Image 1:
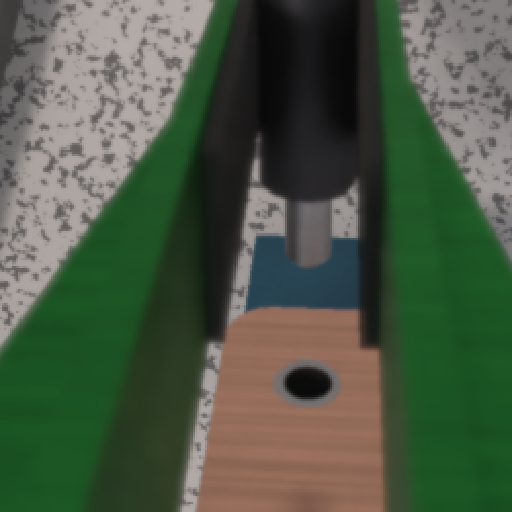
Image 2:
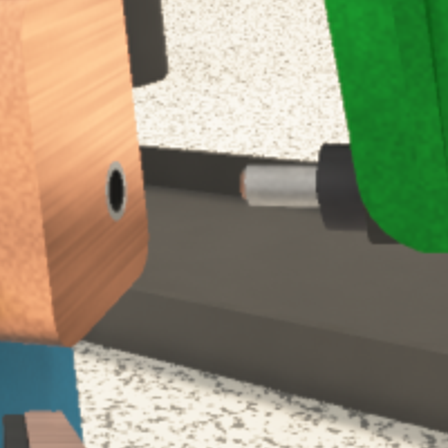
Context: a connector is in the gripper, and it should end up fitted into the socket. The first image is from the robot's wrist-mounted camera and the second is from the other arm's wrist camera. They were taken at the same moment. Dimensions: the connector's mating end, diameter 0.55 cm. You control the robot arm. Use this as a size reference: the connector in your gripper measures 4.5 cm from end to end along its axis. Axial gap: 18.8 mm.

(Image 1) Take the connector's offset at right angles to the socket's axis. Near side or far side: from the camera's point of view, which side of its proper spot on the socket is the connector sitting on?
Near side
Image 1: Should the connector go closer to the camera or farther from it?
Farther
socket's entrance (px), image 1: (307, 383)
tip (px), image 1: (307, 258)
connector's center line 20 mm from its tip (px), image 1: (308, 104)
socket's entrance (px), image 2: (116, 190)
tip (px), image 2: (244, 184)
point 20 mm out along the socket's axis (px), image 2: (254, 193)
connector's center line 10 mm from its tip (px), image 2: (318, 186)
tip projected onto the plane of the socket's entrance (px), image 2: (115, 181)
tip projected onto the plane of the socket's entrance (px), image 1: (307, 390)
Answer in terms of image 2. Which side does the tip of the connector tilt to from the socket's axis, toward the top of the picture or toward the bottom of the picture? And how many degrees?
0°
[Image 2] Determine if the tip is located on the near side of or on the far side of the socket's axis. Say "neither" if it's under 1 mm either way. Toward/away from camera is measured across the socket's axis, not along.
neither
